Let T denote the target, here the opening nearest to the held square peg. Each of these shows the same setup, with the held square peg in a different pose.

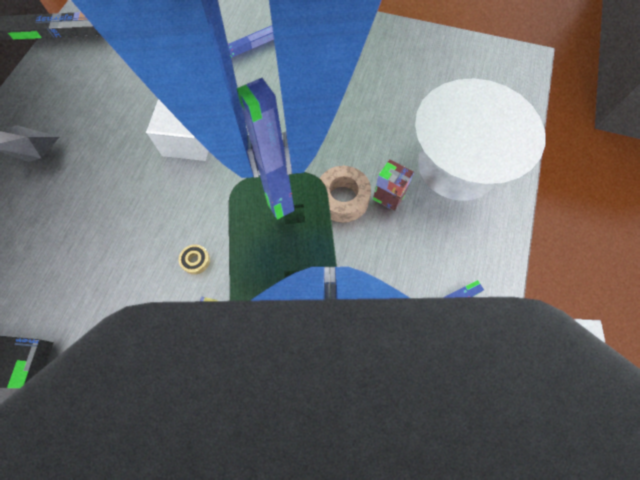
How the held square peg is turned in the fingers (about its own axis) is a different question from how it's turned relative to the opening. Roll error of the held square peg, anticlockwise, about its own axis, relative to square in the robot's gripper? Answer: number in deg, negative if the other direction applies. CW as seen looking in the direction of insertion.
25
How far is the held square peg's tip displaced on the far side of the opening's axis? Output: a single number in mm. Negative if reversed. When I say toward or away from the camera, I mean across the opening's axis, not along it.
-0.7
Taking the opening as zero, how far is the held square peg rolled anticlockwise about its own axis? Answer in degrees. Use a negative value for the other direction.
25
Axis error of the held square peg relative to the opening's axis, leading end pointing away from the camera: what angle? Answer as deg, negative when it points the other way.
-4
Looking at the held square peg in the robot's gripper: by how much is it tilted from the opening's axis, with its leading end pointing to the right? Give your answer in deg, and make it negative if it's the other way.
0
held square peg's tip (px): (281, 207)
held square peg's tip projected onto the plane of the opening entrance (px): (283, 217)
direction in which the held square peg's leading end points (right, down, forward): [0.02, 0.44, 0.90]

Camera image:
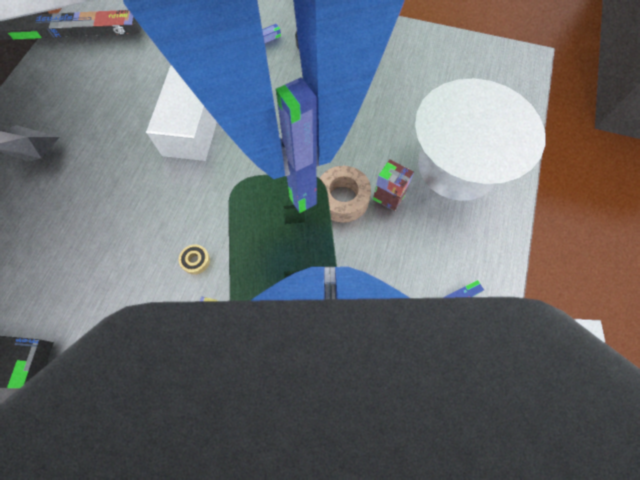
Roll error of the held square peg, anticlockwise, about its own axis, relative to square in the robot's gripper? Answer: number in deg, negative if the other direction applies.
12
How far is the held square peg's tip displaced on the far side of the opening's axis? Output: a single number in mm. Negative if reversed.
0.2
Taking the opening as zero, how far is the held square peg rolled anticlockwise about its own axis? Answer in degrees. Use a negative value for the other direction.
26
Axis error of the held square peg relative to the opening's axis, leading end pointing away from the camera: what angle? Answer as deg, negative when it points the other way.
0
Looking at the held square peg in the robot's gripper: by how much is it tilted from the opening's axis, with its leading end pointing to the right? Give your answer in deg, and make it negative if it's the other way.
-1
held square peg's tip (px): (303, 201)
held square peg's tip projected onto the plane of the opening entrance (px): (304, 212)
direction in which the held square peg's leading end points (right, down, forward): [-0.01, 0.38, 0.93]

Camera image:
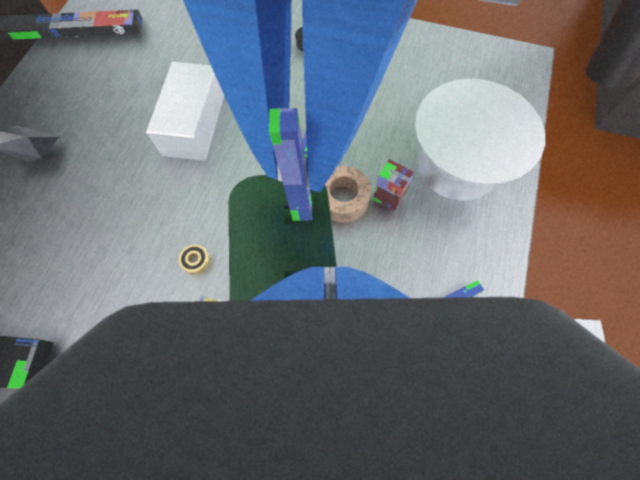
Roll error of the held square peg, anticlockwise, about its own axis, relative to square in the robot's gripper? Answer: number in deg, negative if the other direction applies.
23
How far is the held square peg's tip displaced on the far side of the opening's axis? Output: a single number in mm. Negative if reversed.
-0.8
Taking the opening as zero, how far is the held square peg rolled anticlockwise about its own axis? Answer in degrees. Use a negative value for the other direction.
-5
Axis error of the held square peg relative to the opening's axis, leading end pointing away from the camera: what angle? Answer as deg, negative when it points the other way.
1
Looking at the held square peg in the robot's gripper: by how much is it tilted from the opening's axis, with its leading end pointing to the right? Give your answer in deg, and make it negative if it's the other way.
2
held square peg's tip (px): (302, 211)
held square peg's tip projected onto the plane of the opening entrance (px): (302, 214)
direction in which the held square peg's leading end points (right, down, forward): [0.05, 0.36, 0.93]

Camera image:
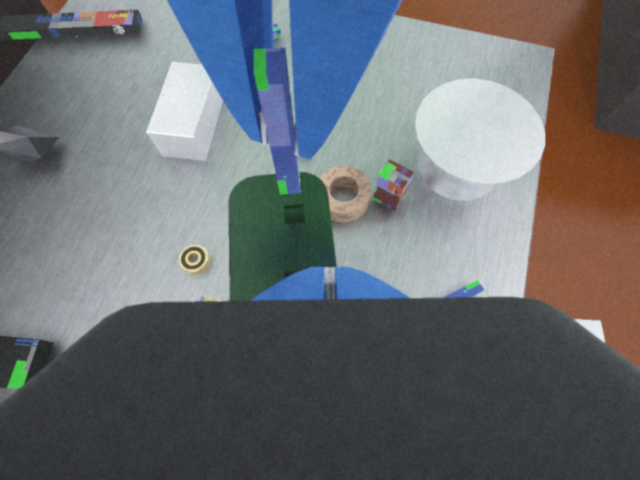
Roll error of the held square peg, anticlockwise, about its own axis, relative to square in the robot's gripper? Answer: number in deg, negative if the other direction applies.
26
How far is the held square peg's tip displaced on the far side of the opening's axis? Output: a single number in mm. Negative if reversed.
3.9
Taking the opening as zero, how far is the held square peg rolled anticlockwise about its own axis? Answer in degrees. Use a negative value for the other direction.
-2
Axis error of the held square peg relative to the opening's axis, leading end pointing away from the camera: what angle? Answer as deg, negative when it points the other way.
0
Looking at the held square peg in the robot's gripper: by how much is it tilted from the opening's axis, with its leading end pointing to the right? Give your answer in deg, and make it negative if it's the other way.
0
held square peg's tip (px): (289, 184)
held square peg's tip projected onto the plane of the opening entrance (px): (293, 206)
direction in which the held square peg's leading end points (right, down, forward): [0.01, 0.38, 0.93]

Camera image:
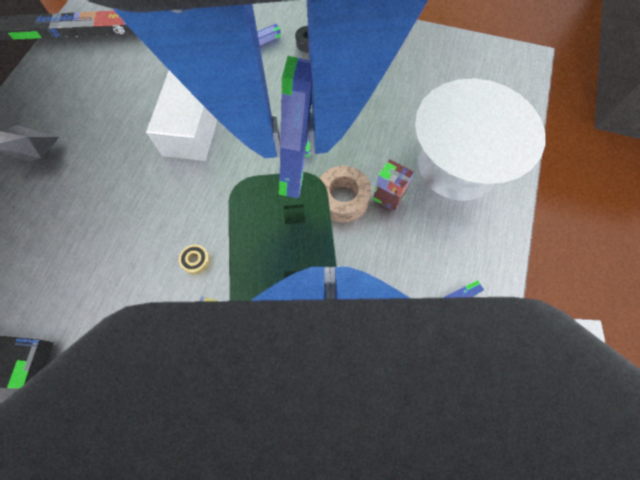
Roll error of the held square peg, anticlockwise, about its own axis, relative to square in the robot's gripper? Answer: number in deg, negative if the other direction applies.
-15
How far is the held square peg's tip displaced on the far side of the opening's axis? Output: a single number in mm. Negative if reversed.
5.9
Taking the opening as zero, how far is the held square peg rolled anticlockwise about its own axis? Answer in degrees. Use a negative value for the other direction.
-15
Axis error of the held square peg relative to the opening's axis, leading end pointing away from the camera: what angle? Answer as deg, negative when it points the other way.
0
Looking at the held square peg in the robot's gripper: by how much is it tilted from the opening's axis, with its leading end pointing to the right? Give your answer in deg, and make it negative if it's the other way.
-7
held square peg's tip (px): (290, 188)
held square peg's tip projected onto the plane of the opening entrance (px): (293, 203)
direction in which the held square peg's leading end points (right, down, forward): [-0.11, 0.40, 0.91]

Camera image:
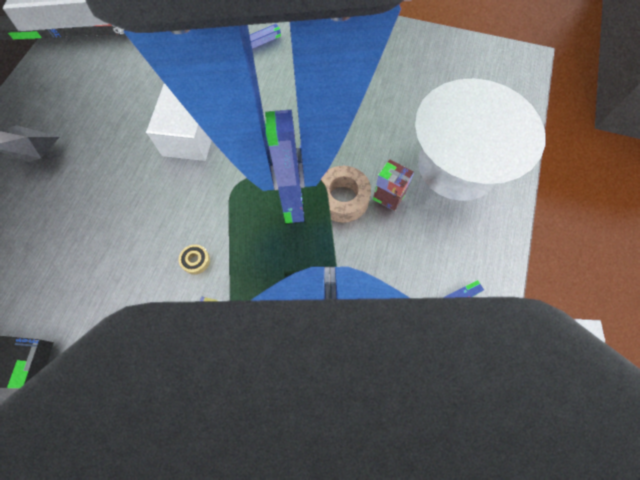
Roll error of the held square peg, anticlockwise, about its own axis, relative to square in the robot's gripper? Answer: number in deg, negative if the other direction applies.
0
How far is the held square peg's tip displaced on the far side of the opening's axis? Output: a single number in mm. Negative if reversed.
0.0
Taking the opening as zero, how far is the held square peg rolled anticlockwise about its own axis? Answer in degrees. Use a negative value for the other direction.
0
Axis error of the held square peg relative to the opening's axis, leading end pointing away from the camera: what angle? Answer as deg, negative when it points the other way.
0
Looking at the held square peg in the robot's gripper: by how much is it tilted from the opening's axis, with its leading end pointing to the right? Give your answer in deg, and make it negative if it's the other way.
0
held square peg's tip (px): (294, 213)
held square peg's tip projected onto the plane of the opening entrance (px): (294, 214)
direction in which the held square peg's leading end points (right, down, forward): [0.01, 0.38, 0.93]

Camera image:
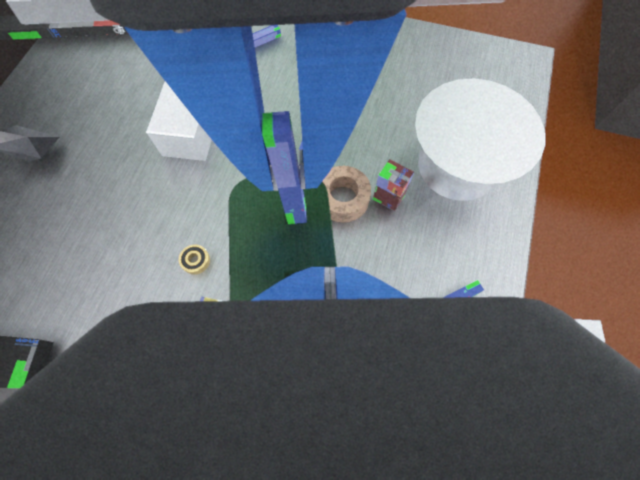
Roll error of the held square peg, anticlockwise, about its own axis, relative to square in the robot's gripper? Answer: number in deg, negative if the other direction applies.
0
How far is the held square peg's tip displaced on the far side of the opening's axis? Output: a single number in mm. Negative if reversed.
-0.8
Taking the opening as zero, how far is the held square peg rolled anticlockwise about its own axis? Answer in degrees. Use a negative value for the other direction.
-2
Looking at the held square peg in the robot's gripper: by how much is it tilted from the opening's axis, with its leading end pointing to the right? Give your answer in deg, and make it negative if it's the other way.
2
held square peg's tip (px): (297, 214)
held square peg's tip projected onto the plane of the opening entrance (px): (297, 215)
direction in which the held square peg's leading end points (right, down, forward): [0.04, 0.37, 0.93]
